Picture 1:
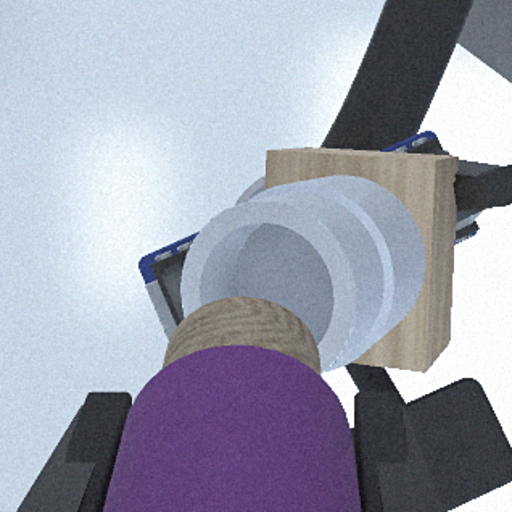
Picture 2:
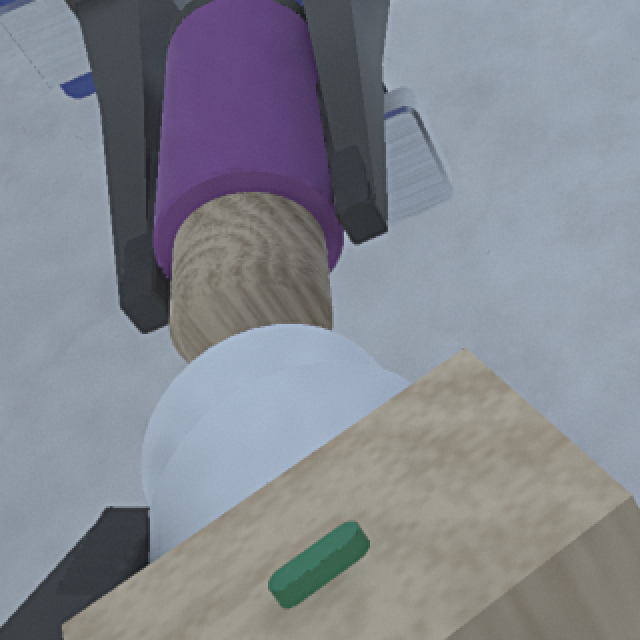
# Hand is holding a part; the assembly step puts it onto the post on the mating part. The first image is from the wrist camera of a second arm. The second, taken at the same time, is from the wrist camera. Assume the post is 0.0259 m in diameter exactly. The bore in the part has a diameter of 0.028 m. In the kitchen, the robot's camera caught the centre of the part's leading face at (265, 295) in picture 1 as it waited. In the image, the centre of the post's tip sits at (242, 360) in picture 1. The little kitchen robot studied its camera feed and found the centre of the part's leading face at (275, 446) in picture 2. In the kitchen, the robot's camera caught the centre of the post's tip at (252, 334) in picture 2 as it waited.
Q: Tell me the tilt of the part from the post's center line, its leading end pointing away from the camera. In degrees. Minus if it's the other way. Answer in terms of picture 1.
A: -15.9

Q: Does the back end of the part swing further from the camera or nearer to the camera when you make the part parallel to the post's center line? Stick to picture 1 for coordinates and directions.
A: nearer

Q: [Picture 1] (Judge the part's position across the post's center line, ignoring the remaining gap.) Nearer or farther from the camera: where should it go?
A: nearer

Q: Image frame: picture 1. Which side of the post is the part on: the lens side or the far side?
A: the far side

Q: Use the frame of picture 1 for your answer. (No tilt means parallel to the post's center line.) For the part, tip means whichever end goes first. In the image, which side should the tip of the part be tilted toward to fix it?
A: Right

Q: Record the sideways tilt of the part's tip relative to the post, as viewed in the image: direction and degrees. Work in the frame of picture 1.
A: Left, 21.7°
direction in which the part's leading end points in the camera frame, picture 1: [-0.34, 0.00, -0.94]
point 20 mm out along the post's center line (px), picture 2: (255, 429)
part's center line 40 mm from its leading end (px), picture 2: (359, 593)
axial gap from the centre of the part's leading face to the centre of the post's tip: 25.6 mm
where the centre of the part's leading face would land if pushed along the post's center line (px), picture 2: (270, 322)
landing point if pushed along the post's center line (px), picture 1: (263, 365)

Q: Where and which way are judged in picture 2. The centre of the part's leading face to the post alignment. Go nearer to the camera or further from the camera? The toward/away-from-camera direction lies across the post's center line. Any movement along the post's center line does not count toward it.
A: further

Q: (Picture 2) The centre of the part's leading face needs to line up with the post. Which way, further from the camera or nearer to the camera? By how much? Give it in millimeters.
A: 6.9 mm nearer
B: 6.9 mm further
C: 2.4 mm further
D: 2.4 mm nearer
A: C
